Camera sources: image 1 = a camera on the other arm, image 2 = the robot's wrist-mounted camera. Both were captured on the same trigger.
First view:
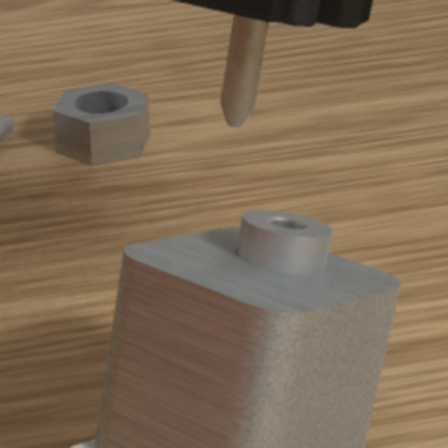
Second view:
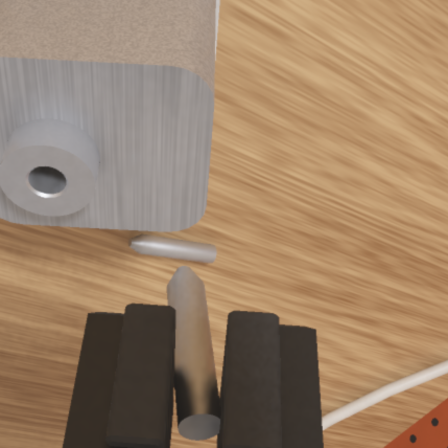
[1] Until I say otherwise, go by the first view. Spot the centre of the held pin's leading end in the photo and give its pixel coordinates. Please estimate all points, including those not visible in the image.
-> [233, 124]

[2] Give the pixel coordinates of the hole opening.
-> [287, 223]

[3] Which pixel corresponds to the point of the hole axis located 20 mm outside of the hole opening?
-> [307, 118]

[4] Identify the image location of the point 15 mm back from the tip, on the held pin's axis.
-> [248, 38]

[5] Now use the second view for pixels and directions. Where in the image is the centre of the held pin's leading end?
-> [183, 271]

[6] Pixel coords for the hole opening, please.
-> [46, 182]

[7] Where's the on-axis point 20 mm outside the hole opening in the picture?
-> [26, 266]

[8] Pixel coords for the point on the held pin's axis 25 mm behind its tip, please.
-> [197, 404]

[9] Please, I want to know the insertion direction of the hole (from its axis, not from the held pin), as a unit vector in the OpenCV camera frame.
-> [0.04, -0.67, 0.74]

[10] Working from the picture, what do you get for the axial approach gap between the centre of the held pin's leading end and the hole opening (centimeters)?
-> 2.07 cm

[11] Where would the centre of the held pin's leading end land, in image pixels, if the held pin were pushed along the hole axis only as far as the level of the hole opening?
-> [188, 182]

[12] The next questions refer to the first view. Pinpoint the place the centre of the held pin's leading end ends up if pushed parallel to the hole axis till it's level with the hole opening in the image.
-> [213, 240]

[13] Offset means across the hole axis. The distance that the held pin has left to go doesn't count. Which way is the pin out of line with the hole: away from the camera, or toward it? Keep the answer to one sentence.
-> It is out of line toward the camera.

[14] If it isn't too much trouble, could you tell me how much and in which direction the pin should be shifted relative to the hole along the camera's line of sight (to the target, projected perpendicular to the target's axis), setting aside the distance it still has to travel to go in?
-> 22.2 mm away from the camera

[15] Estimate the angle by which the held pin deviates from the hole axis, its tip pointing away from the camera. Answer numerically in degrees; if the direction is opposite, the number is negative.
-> 8
